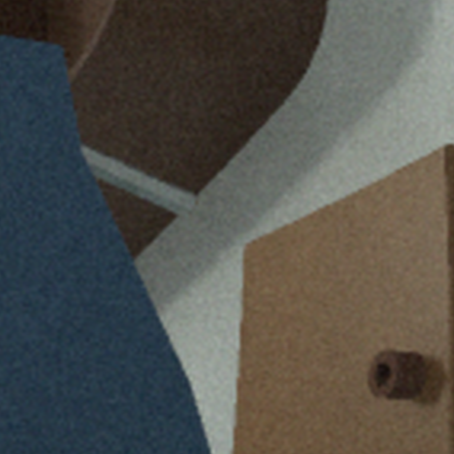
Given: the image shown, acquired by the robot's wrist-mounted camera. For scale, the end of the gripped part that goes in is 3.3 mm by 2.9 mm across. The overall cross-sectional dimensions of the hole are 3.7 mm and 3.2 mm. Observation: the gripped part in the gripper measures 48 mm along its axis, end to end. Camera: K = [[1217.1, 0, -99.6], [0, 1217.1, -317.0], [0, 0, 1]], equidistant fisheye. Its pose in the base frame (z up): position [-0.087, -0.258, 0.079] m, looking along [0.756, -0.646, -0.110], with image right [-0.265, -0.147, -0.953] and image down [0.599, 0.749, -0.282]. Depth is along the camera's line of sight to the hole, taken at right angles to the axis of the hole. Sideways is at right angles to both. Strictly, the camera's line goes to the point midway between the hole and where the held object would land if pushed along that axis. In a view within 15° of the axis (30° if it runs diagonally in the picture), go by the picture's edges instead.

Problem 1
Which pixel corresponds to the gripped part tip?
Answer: [192, 206]
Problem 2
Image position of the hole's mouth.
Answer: [382, 374]
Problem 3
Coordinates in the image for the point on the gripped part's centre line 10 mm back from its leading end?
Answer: [122, 174]
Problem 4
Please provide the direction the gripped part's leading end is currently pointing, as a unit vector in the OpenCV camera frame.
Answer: [0.89, 0.43, -0.16]
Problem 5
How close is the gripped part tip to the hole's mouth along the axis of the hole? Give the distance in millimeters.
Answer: 31.7 mm
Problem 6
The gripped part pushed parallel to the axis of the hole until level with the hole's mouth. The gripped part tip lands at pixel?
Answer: [395, 235]
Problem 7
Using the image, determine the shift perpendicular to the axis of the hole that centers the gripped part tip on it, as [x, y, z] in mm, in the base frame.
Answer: [3.0, 19.0, 0.0]
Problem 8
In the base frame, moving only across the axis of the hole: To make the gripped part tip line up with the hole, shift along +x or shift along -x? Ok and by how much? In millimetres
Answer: +x, 3.0 mm
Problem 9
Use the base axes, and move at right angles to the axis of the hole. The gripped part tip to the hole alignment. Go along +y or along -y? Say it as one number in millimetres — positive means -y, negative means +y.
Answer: -19.0
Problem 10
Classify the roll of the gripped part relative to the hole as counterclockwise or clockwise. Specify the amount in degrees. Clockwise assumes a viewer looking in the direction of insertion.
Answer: Can't tell exactly from this view: probably between 3° clockwise and 50° counterclockwise. A closer look or another angle would help.
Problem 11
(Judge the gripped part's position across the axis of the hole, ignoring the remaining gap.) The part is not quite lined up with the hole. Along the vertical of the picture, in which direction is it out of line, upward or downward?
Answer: Upward
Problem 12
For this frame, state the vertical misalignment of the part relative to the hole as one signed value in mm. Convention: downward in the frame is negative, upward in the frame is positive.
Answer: +19.2 mm
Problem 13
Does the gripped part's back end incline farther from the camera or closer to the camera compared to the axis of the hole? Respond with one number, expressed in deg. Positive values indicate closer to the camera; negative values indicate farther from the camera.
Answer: -10
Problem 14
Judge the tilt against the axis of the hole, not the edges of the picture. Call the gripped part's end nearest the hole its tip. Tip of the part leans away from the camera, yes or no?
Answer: No
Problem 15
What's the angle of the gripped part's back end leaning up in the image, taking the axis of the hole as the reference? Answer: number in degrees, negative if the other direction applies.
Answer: 15
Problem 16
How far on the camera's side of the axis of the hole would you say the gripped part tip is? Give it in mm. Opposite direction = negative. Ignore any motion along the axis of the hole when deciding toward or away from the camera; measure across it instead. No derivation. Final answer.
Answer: -2.1
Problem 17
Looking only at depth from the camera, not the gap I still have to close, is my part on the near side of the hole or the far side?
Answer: It's on the far side.
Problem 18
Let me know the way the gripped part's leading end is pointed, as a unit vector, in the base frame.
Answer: [-0.10, 0.30, -0.95]
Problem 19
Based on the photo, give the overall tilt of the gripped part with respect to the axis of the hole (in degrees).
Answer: 18°
